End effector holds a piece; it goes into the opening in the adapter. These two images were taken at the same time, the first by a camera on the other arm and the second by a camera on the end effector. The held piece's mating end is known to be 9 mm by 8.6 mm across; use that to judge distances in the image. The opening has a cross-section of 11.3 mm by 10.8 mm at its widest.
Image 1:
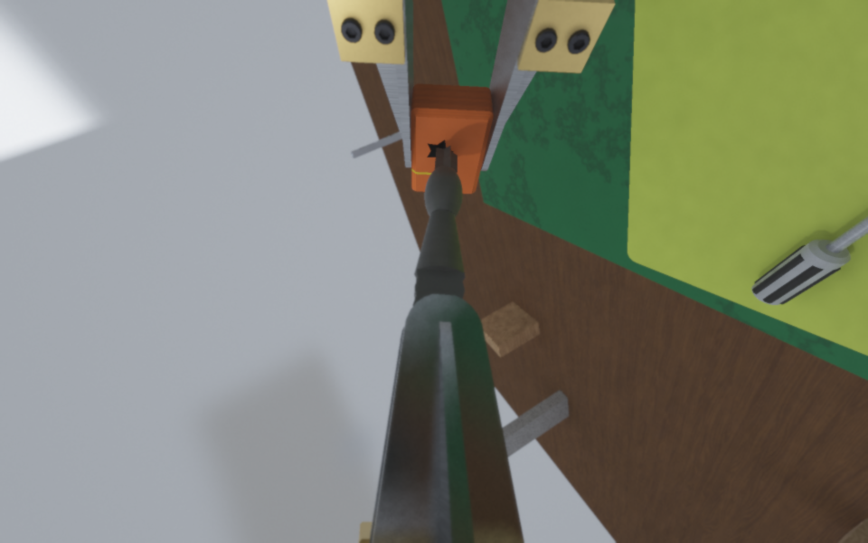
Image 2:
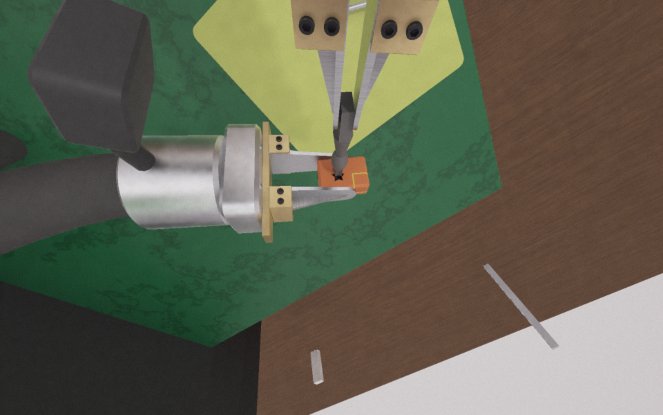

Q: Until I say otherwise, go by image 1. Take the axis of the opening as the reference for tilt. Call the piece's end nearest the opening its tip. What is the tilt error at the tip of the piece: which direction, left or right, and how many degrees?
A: Right, 2°
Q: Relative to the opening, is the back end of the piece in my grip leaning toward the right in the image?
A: No
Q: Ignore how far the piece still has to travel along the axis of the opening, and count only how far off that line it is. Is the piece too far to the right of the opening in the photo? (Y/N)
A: Y
